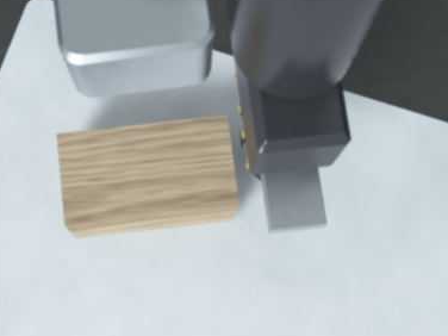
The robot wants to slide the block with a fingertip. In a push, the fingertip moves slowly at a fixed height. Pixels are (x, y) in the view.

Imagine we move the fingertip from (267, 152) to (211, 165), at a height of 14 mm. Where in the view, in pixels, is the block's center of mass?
(148, 178)

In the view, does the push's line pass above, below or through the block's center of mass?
Through it

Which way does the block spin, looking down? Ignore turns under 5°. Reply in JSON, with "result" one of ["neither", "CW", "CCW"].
{"result": "neither"}
